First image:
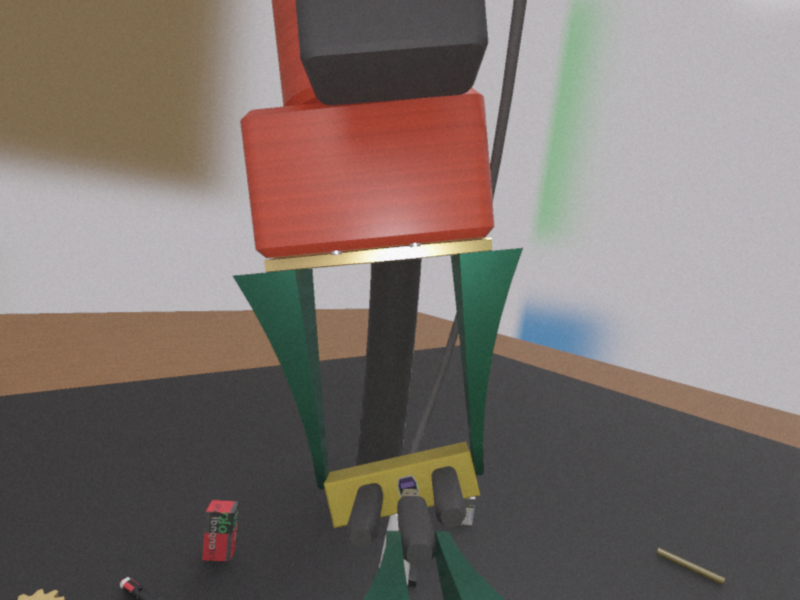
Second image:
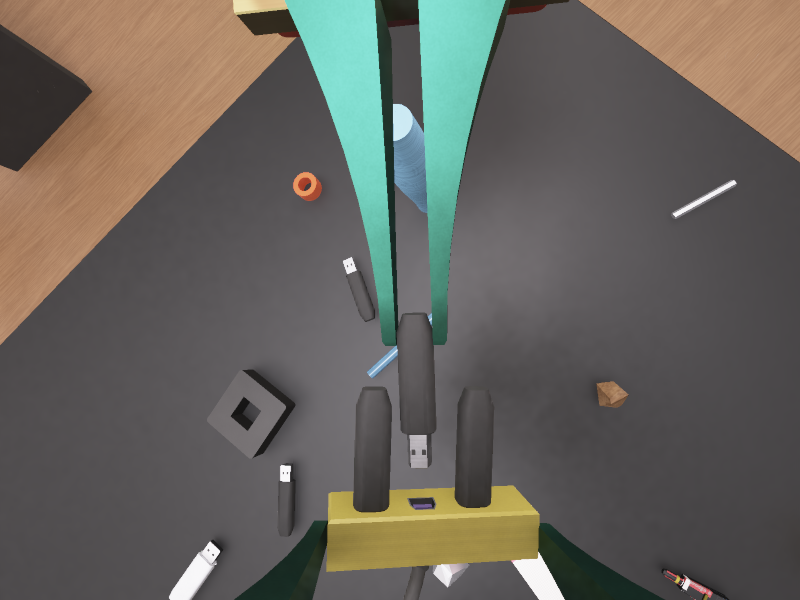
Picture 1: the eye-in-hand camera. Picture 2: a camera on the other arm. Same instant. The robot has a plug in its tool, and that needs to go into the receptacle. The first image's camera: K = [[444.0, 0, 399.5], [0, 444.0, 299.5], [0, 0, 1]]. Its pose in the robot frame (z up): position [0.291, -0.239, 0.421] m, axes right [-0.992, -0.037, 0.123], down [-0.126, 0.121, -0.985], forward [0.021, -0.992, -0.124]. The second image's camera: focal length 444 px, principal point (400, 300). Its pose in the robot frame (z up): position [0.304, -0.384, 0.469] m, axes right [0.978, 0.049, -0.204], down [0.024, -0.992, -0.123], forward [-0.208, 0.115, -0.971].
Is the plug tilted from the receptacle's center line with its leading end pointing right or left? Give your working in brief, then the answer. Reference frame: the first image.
Leading end at (410, 497)
50 mm back along its center line: (419, 552)
If it were straight, that would be at (409, 563)
The difference has a component of 9.8 px right
At about 3.08 px/mm, that's 9.8 / 3.08 = 3.2 mm
Its back end leans asin(3.2 / 50) = 4° that way, so its leading end points left
=> left
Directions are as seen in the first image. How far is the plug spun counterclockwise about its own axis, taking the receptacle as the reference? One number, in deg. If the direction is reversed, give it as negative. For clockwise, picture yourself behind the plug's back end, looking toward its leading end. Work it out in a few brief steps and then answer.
Across its leading end, its midline runs from (400, 497) to (419, 497)
Matched to the receptacle, that would run from (401, 499) to (418, 495)
So it's rolled about 15° clockwise
=> -15
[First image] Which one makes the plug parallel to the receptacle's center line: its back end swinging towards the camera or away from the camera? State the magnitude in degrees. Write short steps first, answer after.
If it were straight, the plug would be seen about 23° from end-on
It's seen about 19° from end-on
Its back end leans 23 - 19 = 4° towards the camera, so its leading end points away from the camera
=> away, 4°
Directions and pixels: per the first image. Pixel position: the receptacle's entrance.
(407, 485)
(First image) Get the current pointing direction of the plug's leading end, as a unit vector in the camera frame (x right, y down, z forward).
[-0.04, 0.09, 1.00]
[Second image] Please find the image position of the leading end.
(420, 463)
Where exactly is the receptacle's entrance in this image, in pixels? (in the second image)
(422, 503)
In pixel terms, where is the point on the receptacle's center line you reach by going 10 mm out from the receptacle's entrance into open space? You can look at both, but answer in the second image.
(423, 474)
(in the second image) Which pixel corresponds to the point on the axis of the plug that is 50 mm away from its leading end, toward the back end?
(414, 319)
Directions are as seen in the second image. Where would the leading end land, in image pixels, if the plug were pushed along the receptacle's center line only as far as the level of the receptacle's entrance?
(418, 503)
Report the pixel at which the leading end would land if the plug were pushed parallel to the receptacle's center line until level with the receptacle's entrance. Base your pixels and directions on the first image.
(410, 484)
